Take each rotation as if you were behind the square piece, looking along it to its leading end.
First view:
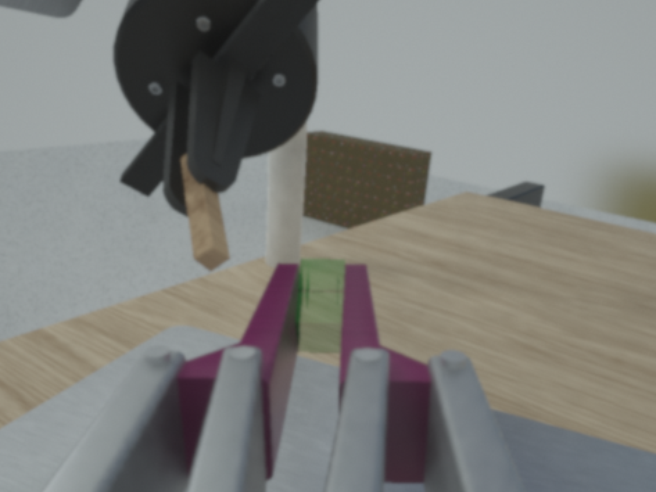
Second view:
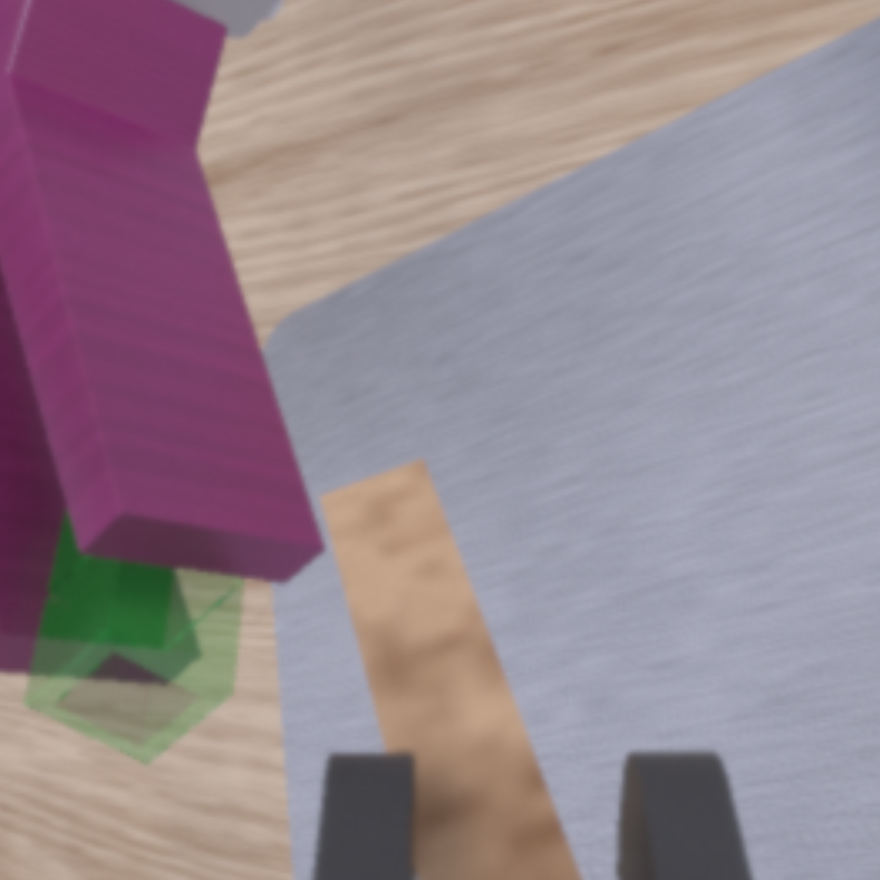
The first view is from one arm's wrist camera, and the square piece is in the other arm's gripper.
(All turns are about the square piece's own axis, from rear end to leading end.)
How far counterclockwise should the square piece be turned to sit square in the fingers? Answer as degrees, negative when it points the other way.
-16.5
